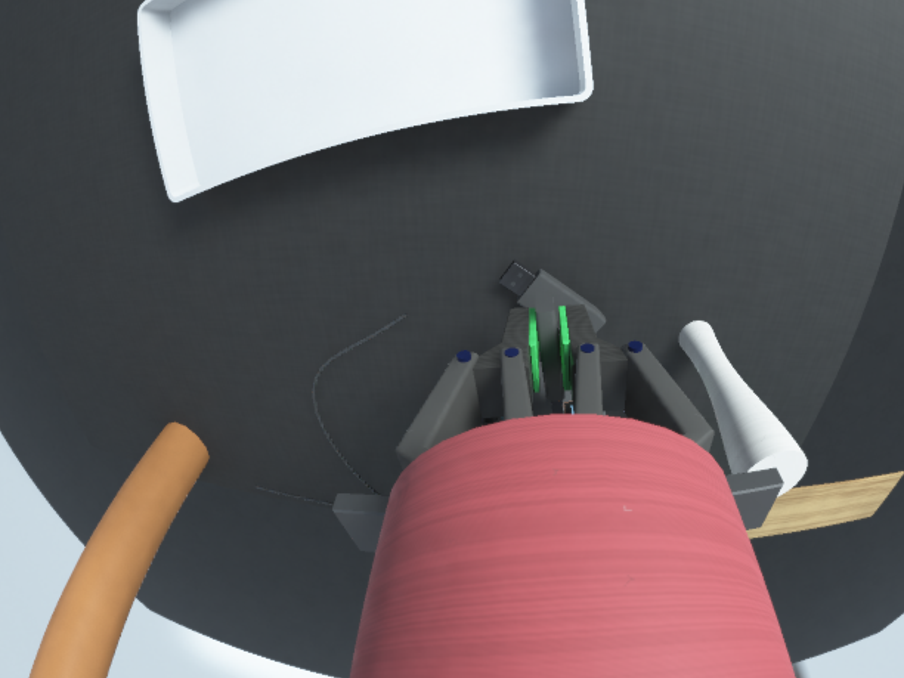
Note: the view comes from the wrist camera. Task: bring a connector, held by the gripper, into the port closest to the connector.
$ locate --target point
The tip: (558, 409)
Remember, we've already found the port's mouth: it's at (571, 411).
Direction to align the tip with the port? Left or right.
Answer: Right
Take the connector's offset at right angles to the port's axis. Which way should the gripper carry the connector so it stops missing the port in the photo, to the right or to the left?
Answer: It should carry it to the right.
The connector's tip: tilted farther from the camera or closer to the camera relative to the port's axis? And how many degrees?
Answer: 0°
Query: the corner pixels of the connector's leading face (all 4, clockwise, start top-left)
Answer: (552, 401), (562, 400), (564, 418), (553, 419)
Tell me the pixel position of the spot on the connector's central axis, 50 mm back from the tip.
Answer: (544, 305)
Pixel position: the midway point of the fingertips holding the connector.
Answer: (548, 329)
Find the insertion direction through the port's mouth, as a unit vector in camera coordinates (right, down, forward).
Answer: [0.10, 0.85, 0.52]
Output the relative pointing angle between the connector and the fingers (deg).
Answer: 92°
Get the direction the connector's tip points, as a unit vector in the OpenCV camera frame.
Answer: [0.10, 0.85, 0.52]
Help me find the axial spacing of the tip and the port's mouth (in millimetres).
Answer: 1.4 mm
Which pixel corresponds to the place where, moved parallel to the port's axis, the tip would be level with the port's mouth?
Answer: (558, 412)
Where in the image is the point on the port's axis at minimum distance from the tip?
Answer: (570, 408)
